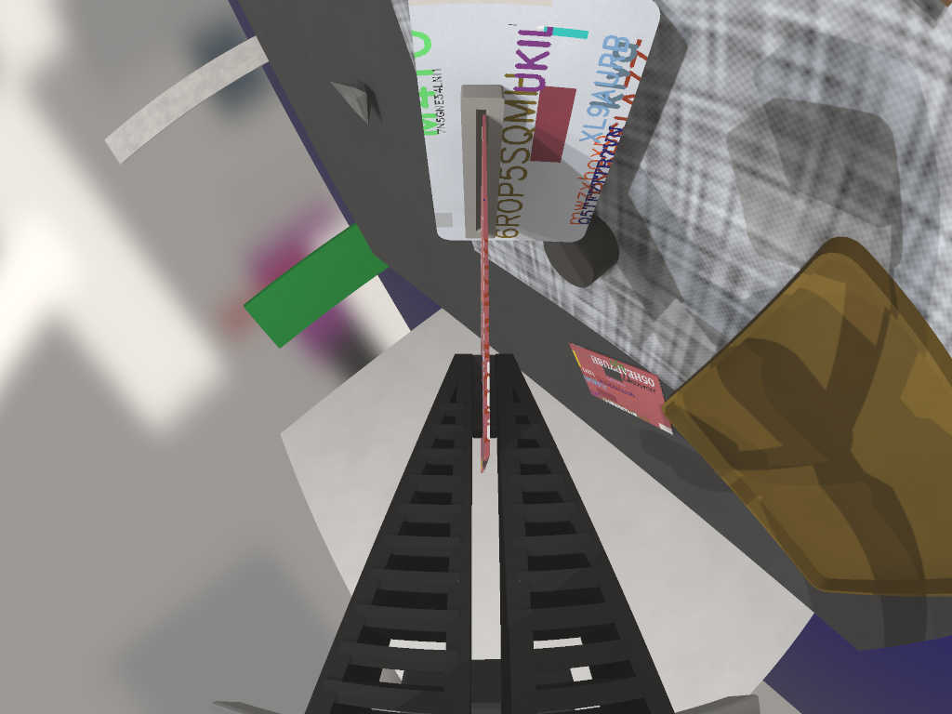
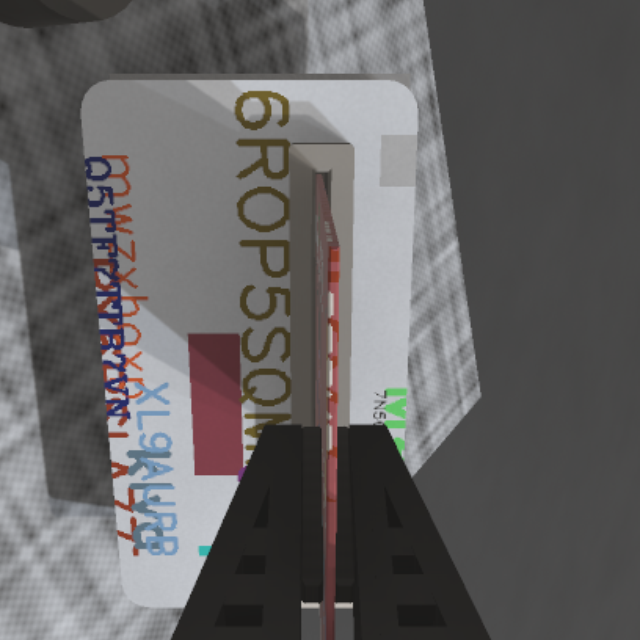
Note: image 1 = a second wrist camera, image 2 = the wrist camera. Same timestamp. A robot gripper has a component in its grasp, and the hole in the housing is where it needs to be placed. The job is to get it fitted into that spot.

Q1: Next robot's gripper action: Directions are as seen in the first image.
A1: It's lined up and straight, so push it straight in.
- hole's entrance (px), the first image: (481, 180)
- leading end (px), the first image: (482, 181)
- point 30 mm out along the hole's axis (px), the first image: (482, 257)
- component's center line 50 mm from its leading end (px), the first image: (483, 324)
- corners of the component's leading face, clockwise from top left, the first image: (482, 118), (485, 118), (483, 228), (480, 228)
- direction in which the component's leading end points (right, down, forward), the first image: [0.00, -0.94, 0.33]
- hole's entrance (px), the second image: (320, 327)
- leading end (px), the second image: (318, 326)
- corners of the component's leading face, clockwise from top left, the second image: (316, 182), (321, 182), (320, 454), (315, 454)
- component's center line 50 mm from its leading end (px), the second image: (323, 416)
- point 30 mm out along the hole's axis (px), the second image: (323, 374)
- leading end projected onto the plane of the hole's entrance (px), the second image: (318, 326)
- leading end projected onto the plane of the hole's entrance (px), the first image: (482, 180)
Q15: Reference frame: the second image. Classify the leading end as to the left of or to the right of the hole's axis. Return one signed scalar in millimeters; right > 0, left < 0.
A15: -0.5
